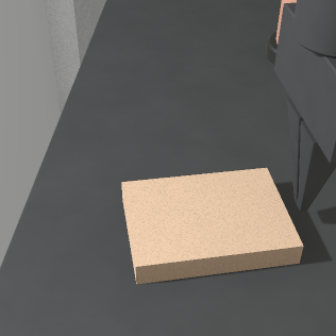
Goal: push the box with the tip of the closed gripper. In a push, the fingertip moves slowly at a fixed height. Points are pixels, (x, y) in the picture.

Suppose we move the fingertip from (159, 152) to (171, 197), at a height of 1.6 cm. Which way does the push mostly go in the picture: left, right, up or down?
down

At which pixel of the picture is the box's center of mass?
(207, 221)

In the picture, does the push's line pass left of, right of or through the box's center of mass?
Left of it

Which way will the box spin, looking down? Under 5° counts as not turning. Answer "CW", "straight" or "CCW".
CCW
